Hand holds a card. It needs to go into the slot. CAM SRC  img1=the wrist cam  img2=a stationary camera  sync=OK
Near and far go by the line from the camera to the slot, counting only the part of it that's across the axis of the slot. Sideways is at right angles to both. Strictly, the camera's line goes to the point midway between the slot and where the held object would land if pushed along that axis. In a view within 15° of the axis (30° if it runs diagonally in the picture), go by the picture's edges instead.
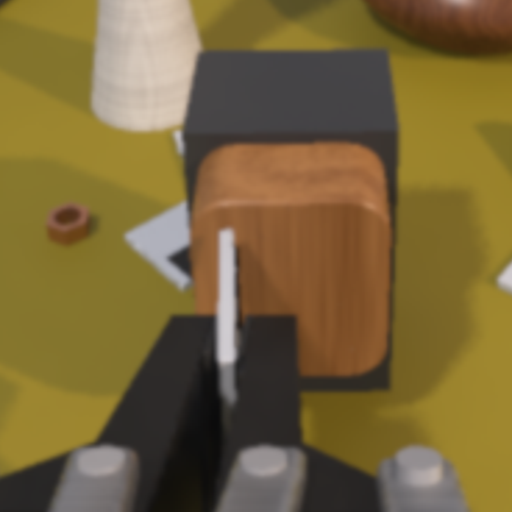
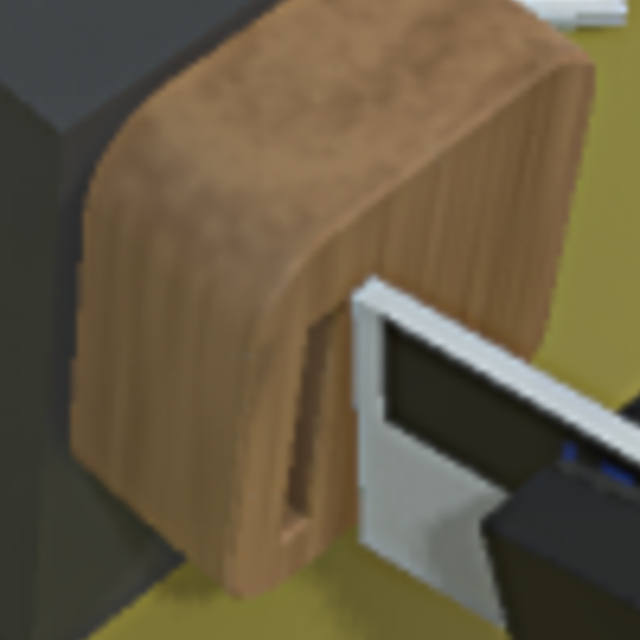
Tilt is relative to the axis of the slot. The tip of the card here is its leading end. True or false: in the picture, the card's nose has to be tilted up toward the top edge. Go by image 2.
True
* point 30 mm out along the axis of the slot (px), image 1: [219, 454]

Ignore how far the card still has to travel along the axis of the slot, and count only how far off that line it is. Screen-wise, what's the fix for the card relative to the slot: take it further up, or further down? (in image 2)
Take it further down on the screen.

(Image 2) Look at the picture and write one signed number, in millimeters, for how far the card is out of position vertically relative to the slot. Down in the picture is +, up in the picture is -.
-3.2 mm
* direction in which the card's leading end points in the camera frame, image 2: [-0.76, -0.38, 0.52]
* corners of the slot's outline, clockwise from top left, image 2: [311, 327], [338, 307], [308, 521], [283, 541]

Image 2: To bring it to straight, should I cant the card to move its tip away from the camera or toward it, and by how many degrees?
Tip toward the camera, 5°

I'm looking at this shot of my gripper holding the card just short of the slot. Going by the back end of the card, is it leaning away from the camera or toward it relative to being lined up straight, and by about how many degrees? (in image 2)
Toward the camera, 5°
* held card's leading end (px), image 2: [365, 412]
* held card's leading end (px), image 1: [229, 293]
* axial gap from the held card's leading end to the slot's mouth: 4.5 mm

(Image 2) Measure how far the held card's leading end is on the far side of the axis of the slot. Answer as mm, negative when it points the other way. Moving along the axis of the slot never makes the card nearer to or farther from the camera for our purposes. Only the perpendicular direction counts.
-5.6
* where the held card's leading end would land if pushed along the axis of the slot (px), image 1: [231, 273]
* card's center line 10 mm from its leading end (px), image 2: [485, 483]
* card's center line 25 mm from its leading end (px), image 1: [229, 398]

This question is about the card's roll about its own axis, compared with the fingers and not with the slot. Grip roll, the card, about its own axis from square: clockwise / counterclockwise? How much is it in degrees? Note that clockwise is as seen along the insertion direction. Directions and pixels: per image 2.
counterclockwise, 1 deg
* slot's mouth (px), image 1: [233, 302]
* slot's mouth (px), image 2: [309, 428]
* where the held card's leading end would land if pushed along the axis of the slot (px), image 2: [316, 371]
